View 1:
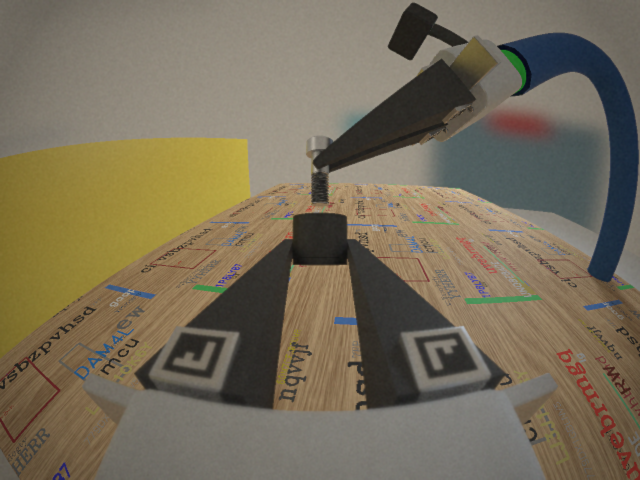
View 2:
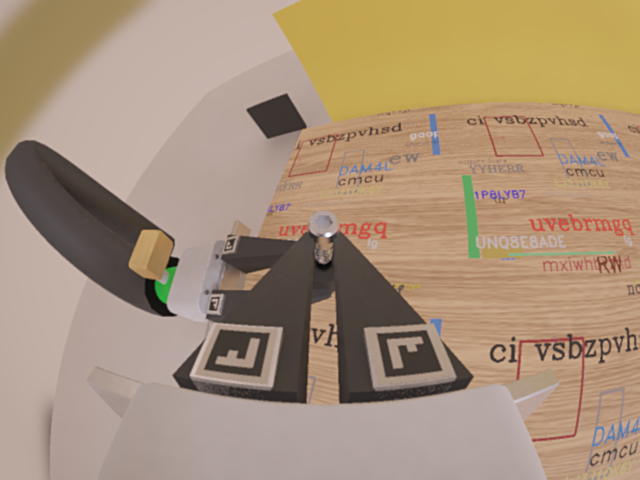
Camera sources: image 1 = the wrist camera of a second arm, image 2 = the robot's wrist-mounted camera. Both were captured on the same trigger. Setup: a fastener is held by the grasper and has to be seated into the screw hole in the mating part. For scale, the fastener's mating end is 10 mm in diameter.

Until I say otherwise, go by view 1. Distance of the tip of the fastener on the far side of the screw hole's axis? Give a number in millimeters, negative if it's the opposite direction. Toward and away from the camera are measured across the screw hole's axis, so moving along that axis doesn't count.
0.0
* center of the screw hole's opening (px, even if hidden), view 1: (320, 217)
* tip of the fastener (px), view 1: (320, 204)
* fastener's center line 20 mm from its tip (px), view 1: (320, 169)
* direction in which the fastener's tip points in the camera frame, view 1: [0.00, 1.00, -0.08]
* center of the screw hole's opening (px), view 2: (323, 261)
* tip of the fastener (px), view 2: (323, 256)
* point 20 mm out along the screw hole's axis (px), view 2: (323, 246)
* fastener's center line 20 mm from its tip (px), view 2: (323, 240)
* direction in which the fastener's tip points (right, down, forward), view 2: [0.01, 0.49, 0.87]
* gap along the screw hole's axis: 6.7 mm
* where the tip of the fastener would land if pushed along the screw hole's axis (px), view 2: (323, 261)
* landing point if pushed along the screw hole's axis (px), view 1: (320, 217)
